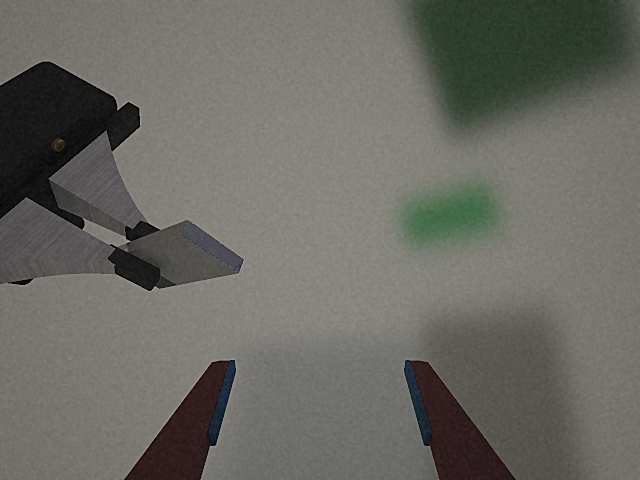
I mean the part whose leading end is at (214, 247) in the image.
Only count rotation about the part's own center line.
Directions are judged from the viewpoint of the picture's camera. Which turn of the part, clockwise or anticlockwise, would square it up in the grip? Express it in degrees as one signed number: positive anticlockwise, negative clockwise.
-9
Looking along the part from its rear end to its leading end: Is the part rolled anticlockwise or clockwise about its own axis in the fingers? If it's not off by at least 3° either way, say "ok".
Clockwise
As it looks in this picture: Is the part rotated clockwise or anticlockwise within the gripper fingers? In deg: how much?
9° anticlockwise
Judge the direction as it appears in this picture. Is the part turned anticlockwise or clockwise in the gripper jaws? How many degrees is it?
9° anticlockwise
